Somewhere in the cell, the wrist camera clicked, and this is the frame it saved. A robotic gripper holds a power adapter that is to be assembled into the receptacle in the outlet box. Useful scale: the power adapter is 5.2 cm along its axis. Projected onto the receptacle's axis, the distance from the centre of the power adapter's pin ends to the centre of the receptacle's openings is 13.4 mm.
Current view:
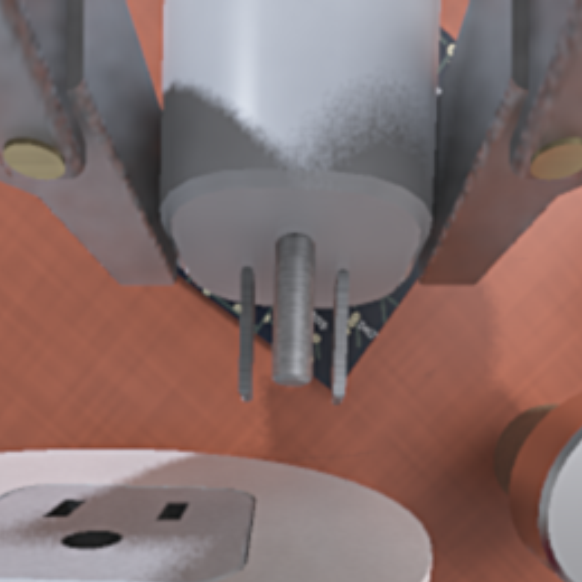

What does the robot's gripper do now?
Swing the power adapter's tail end 2° to the left and 16° nearer to the camera, pivoting on its leading end. Shift the power adapter 2.2 cm to the left and 1.3 cm nearer to the camera. Then slide it straight in.
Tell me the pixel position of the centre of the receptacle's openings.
(108, 522)
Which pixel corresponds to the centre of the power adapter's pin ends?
(291, 392)
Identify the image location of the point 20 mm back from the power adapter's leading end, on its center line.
(296, 234)
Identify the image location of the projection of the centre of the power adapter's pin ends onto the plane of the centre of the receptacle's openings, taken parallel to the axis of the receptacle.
(288, 492)
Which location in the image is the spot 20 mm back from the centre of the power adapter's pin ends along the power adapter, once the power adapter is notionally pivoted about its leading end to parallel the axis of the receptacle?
(297, 219)
